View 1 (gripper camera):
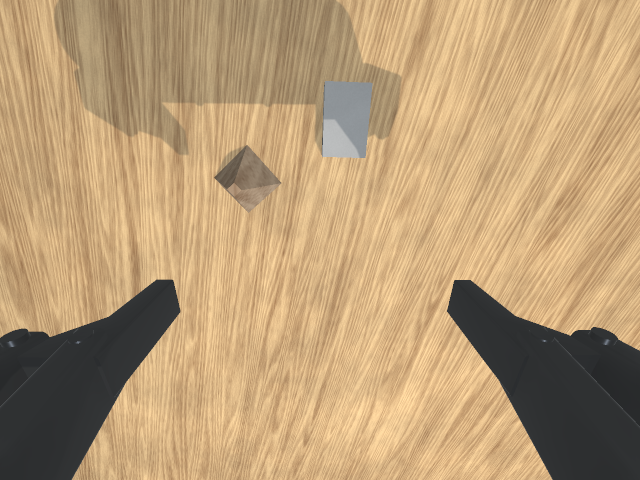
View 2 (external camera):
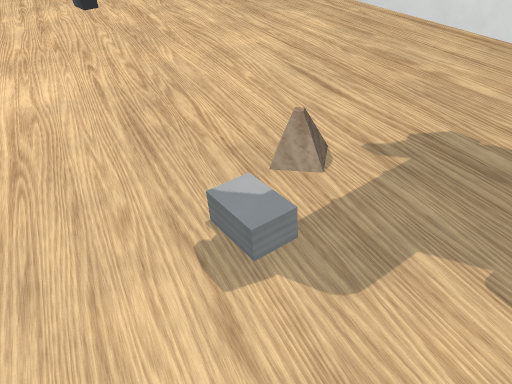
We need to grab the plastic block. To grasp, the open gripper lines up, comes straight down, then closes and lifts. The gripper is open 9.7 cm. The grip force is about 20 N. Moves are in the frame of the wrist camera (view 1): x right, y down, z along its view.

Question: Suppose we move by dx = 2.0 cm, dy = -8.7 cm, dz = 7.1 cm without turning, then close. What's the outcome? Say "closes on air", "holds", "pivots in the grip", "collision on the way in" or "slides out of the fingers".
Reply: holds
